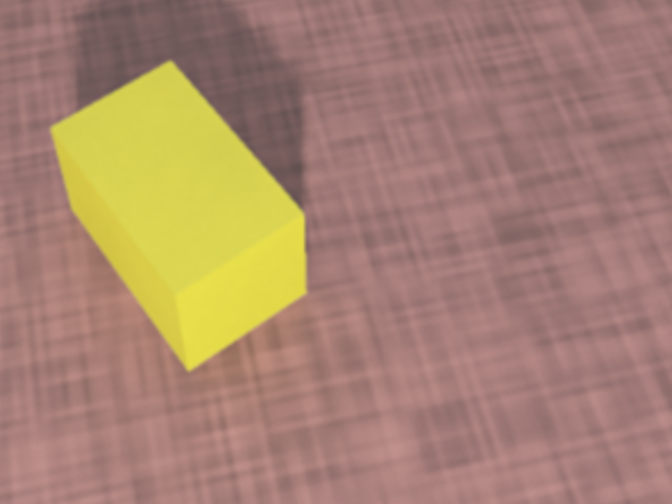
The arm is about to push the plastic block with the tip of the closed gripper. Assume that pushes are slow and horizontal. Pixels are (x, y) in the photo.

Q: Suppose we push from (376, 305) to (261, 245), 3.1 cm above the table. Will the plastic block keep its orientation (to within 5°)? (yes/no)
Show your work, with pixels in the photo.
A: In the photo, it goes mostly left.
The center of mass is at (179, 211). Projected to the push's height, it's at (177, 202).
The push's line passes through the center of mass.
Pushing left, through the center of mass, slides it with almost no turn.
Answer: yes
